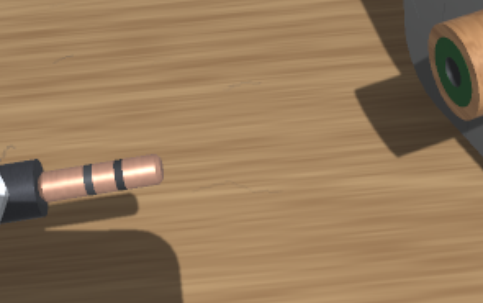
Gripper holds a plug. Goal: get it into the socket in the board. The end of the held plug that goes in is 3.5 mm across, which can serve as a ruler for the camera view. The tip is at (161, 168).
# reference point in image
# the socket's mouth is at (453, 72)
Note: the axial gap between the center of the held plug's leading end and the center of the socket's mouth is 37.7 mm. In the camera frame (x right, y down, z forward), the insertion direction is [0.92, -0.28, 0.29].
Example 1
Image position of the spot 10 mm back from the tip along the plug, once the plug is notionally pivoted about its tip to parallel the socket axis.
(77, 196)
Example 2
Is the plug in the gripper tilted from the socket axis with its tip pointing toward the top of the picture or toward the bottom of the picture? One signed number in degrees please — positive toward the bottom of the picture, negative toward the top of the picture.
9
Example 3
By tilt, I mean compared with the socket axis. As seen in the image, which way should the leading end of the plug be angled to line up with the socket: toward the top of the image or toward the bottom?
top
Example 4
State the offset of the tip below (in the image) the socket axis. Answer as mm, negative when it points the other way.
-0.1
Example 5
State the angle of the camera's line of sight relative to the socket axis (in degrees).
66
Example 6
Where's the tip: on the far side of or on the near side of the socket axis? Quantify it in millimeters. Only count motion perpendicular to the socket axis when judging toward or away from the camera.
0.1 mm to the far side
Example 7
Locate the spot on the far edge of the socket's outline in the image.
(447, 74)
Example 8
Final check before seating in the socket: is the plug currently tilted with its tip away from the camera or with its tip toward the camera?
It is tilted with its tip 19° toward the camera.
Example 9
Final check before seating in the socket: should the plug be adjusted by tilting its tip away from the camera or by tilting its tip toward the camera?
It should be adjusted by tilting its tip 19° away from the camera.
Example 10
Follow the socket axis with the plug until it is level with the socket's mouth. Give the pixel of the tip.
(452, 71)
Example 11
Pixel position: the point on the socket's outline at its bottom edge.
(458, 87)
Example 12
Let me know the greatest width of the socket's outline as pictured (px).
32
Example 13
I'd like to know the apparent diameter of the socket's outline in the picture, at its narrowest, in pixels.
13
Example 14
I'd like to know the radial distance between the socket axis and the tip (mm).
0.1
